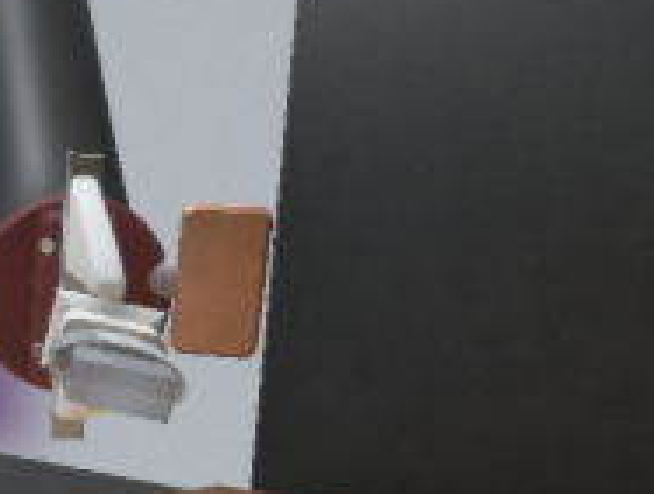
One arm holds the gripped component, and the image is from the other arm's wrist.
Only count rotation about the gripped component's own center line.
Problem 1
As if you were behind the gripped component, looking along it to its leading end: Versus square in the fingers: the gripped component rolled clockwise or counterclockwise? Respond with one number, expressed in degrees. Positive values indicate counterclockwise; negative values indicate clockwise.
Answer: 10

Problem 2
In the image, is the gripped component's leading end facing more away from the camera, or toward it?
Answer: toward

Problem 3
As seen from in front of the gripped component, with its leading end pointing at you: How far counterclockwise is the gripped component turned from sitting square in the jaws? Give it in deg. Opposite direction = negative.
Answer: -10

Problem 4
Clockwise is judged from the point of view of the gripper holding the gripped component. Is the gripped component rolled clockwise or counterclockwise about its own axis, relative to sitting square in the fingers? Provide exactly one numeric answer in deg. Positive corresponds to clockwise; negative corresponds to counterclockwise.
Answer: -10

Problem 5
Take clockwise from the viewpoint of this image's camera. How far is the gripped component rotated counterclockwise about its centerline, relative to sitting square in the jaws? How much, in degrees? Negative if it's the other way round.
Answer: -10
